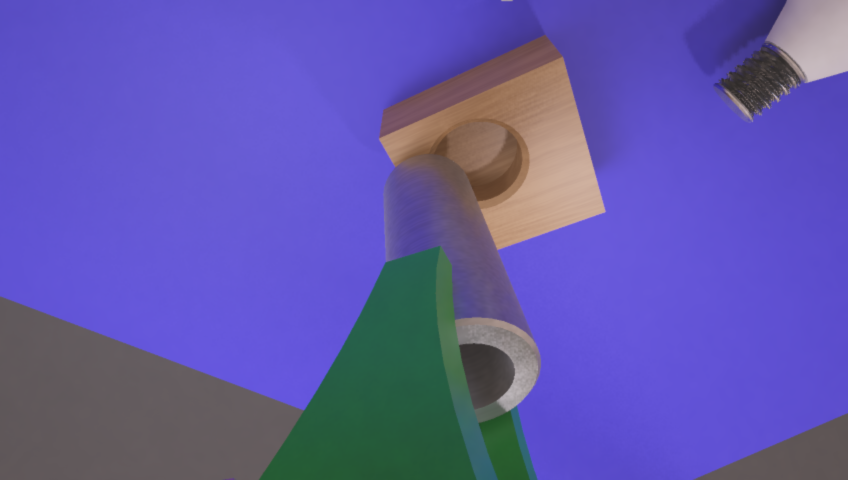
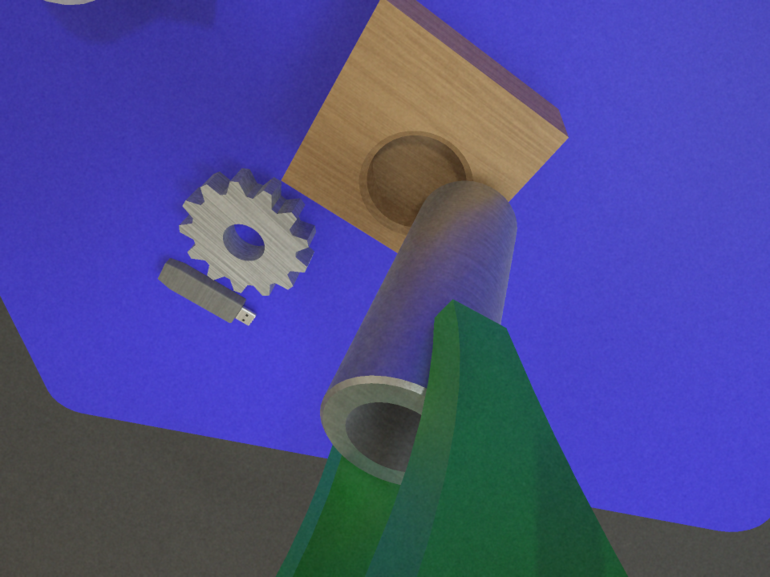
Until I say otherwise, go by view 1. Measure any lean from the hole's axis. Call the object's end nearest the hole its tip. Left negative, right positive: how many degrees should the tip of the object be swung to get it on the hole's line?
6°
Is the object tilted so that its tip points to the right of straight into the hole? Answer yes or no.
no
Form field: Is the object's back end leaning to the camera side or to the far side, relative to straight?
The back end leans 5° to the camera side.
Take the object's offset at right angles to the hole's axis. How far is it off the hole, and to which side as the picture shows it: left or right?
17 mm to the left
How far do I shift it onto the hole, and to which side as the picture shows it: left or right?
17 mm to the right
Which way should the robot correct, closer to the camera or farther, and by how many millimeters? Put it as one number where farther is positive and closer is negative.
-6 mm
